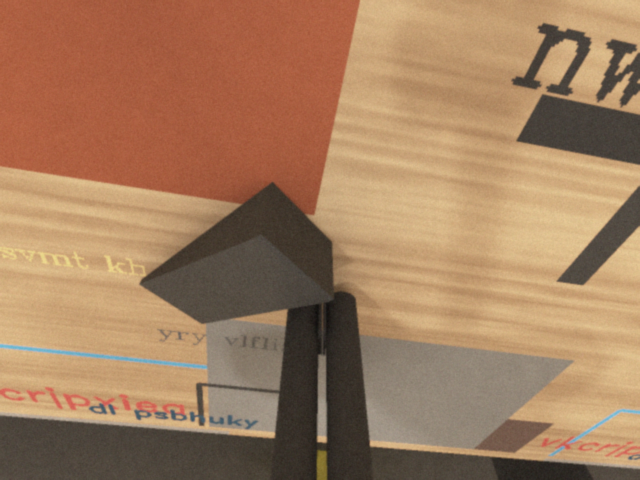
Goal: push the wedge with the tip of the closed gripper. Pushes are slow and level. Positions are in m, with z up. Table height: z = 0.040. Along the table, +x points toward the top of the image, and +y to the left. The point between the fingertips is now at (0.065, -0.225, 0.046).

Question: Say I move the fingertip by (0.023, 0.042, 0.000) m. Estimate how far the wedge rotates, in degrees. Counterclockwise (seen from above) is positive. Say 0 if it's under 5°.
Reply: -38

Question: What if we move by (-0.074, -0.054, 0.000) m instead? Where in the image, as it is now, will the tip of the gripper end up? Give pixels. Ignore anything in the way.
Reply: (422, 392)
